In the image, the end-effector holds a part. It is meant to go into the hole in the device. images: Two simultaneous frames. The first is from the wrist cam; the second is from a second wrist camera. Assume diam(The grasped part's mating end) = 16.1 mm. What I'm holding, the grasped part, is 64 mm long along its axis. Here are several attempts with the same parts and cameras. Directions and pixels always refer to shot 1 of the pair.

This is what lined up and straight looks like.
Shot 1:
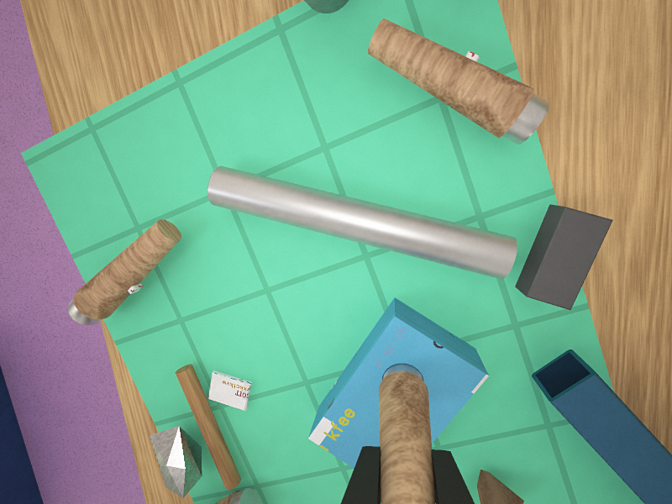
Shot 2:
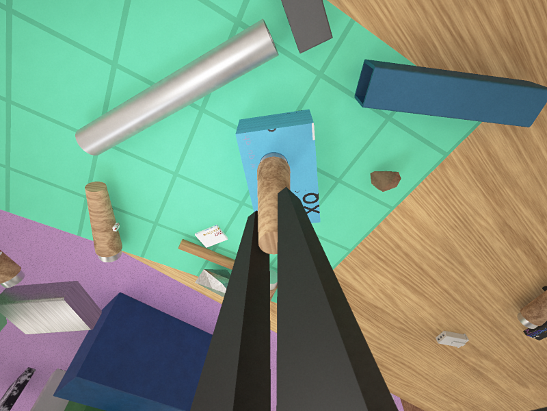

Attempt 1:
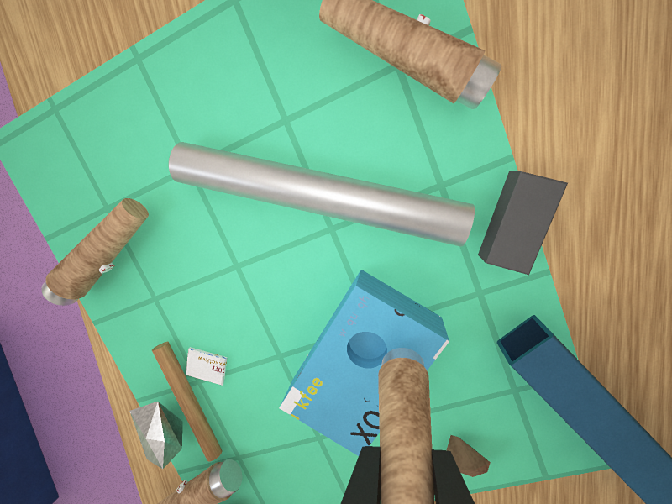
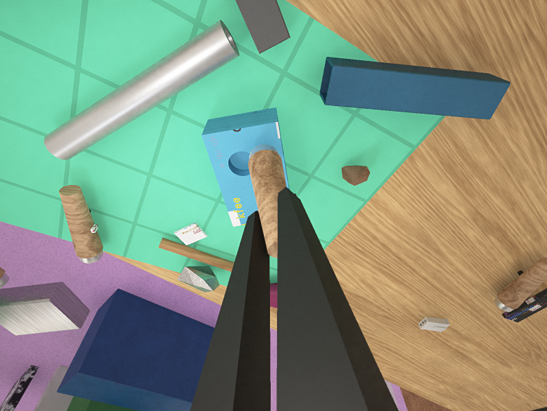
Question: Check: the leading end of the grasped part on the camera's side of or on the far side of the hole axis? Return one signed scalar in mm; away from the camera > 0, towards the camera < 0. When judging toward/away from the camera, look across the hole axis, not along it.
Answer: +2
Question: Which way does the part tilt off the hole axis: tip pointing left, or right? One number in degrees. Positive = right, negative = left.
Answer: -1
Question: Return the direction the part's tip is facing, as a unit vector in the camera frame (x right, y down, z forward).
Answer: [0.15, -0.40, 0.90]

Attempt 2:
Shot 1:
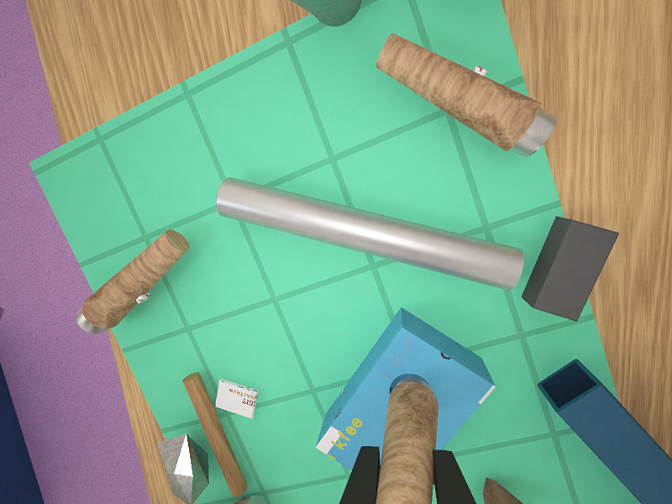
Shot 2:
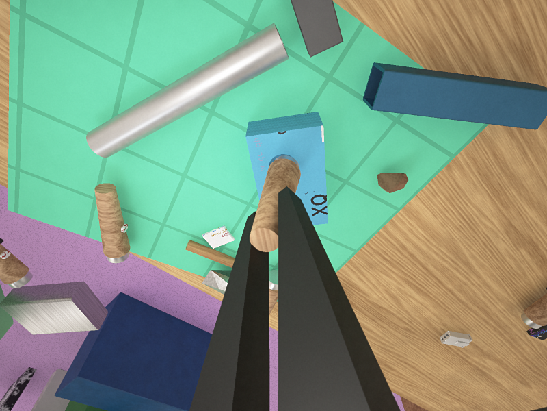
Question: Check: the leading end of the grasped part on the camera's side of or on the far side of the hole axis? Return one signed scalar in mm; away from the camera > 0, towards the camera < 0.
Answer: +1
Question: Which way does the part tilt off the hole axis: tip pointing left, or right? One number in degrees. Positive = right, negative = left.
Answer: +5
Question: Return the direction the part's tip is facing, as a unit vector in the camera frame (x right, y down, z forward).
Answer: [0.26, -0.05, 0.96]

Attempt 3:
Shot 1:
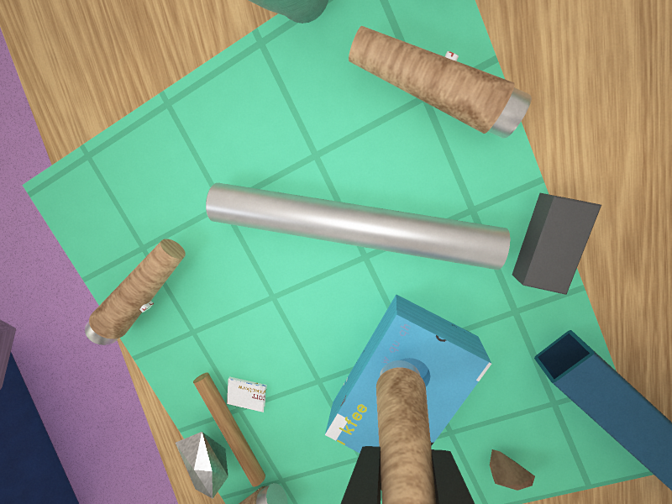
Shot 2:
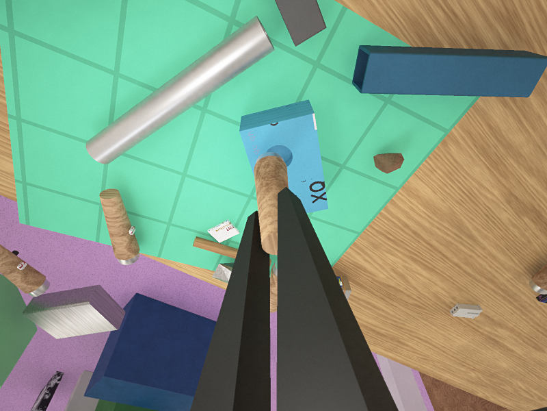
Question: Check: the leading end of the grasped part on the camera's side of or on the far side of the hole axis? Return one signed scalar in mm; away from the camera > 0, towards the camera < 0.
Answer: -4
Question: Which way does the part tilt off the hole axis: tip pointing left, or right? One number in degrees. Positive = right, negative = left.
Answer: -1
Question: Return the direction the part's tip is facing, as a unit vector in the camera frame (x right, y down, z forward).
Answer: [0.13, -0.25, 0.96]

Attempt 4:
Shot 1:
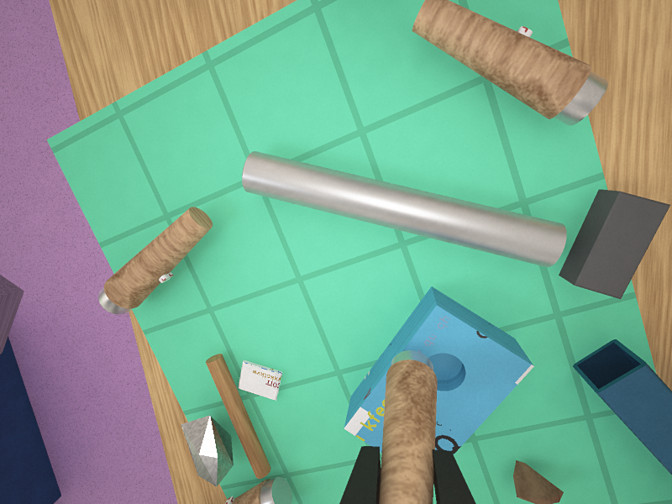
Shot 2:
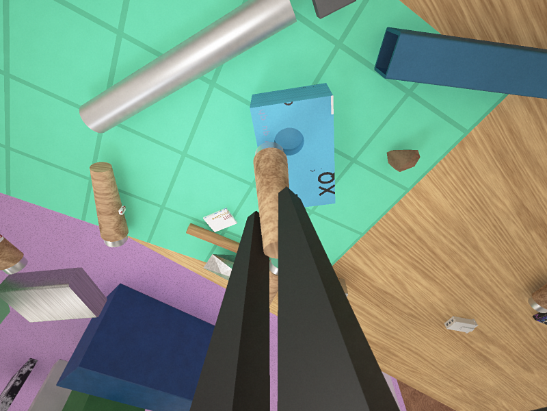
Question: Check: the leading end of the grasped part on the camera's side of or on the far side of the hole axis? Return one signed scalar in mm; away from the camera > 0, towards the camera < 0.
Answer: -4
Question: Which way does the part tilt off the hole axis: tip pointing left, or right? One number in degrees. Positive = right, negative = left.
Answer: +5
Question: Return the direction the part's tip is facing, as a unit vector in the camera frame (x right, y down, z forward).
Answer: [0.23, -0.37, 0.90]
